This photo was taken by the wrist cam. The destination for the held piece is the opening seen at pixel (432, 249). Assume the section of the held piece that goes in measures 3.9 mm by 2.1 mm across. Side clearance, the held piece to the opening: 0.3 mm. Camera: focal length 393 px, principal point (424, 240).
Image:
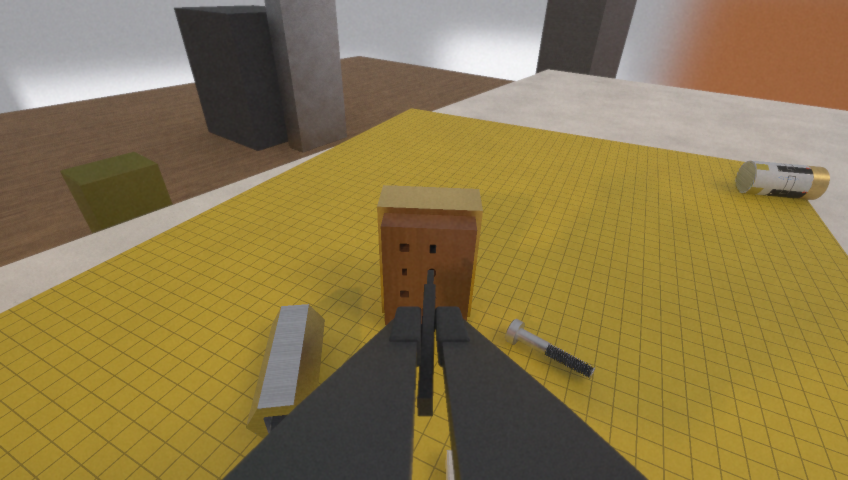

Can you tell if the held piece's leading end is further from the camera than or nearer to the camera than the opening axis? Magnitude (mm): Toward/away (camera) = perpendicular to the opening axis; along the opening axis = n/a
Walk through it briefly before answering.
Leading end at (430, 274), opening at (432, 249)
Gap along the axis ≈ 29.5 mm
Pushed straight in, it lands at (432, 227)
Its miss has a component of 21.4 px nearer to the camera
Scale that way ≈ 2.1 px/mm
Offset = 21.4 / 2.1 = 10.2 mm
So: 10.2 mm nearer
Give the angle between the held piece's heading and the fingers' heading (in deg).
28
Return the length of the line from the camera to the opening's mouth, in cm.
16.0 cm
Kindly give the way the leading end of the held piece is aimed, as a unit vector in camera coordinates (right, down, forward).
[0.04, -0.55, 0.83]
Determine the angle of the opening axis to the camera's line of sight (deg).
35
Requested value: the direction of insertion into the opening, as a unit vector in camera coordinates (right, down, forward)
[0.04, -0.55, 0.83]
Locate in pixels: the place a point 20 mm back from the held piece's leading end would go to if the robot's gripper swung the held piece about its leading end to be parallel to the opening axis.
(428, 318)
